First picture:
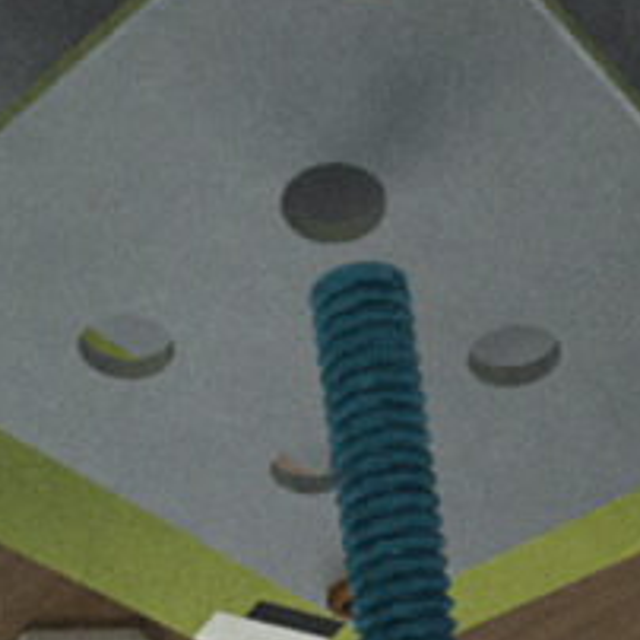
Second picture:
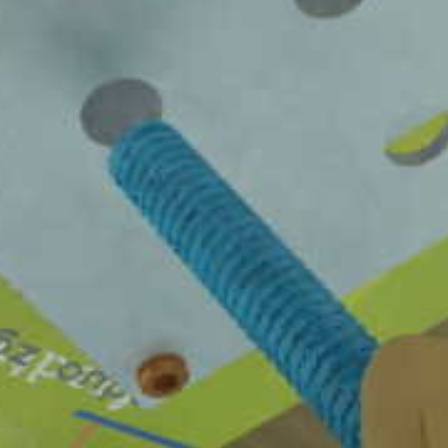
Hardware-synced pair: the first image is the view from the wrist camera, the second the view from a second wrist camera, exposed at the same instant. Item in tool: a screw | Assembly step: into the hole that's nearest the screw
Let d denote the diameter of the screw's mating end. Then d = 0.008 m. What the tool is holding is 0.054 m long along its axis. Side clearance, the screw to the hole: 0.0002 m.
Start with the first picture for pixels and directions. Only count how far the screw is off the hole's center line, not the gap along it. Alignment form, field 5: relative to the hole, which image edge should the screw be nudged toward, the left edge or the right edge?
Left edge
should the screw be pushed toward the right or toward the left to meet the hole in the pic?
toward the left
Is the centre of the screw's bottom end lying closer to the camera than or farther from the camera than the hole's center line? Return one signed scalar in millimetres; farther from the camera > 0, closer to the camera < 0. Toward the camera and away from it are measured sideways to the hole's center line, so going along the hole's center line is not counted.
-0.2
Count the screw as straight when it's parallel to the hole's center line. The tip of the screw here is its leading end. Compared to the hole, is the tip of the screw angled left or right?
Left.
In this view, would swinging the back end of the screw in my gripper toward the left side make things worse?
No
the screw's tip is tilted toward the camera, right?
yes
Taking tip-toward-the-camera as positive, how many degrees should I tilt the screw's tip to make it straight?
-14 degrees
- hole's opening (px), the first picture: [333, 204]
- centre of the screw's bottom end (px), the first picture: [358, 285]
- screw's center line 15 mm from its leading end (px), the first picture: [384, 470]
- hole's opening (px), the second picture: [121, 113]
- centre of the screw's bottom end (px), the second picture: [142, 153]
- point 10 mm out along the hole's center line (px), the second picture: [146, 177]
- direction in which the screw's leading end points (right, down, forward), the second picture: [-0.55, -0.63, 0.54]
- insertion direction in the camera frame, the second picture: [-0.31, -0.74, 0.60]
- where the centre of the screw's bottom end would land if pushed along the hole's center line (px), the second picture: [121, 99]
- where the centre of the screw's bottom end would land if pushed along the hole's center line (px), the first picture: [355, 201]
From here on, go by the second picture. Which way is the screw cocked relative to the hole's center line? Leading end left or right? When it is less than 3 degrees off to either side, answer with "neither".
left
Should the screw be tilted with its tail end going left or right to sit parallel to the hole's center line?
left
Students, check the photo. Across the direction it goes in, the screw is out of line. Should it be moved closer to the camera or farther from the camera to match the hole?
Farther
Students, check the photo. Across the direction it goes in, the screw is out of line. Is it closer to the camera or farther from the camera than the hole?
Closer
